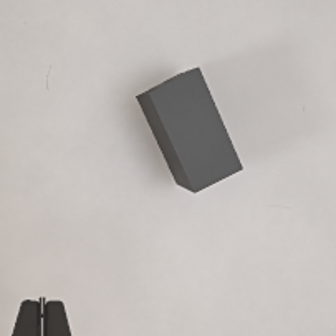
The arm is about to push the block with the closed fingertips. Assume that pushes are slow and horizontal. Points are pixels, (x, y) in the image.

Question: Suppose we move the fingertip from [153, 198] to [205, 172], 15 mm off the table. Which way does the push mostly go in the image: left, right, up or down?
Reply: right

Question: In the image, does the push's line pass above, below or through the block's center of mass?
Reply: Below it

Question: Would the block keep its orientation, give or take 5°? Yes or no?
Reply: No
